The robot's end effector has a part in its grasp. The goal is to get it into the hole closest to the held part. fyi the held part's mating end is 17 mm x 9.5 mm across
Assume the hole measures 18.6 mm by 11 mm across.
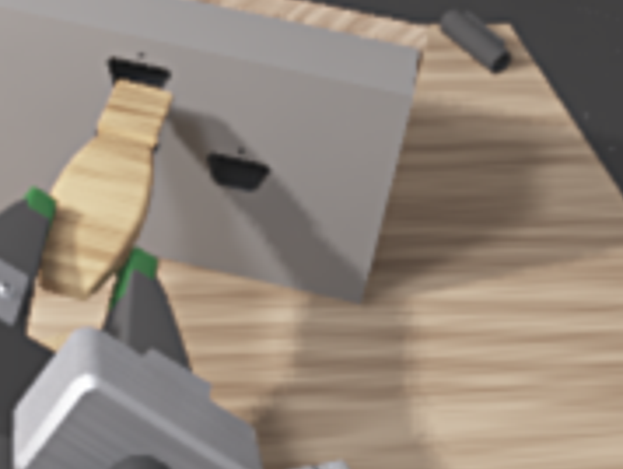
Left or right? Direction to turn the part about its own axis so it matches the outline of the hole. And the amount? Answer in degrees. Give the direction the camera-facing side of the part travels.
0°
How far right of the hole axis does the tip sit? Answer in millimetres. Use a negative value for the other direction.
3.6
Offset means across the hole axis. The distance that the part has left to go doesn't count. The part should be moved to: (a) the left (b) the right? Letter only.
a
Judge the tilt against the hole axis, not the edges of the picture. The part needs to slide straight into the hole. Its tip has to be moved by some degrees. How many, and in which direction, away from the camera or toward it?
4 degrees, toward the camera.
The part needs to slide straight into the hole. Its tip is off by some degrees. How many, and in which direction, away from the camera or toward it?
4 degrees, away from the camera.
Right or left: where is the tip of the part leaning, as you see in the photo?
right
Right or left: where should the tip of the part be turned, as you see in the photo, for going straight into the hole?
left
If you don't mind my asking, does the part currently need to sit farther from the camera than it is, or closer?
farther
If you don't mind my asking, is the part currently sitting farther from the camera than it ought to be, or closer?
closer
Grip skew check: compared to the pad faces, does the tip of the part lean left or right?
Right
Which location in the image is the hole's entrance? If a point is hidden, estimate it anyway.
[137, 78]
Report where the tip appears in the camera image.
[143, 100]
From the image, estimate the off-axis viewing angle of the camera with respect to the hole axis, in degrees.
36°
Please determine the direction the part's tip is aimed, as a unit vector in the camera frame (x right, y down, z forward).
[0.27, -0.41, 0.87]
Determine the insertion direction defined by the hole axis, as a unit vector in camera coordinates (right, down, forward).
[0.23, -0.48, 0.84]
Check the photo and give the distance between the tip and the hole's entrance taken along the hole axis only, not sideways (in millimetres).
11.9 mm
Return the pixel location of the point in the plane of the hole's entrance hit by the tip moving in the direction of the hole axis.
[150, 77]
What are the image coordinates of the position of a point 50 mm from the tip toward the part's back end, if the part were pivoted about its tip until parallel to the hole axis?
[111, 206]
